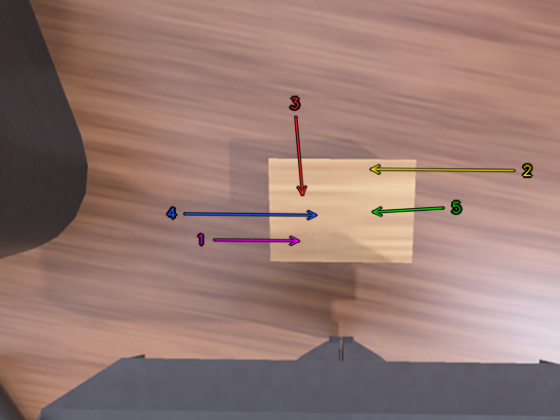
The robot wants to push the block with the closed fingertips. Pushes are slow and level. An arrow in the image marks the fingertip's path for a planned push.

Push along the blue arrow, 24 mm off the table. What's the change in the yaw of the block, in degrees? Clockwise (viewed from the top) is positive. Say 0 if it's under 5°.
0
